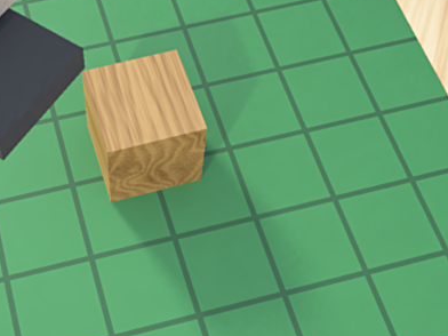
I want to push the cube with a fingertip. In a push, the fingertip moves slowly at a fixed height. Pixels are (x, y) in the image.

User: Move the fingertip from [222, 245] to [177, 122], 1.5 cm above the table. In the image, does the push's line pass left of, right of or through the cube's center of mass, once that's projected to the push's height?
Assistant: Right of it

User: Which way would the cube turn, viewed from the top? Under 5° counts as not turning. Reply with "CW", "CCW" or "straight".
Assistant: CCW
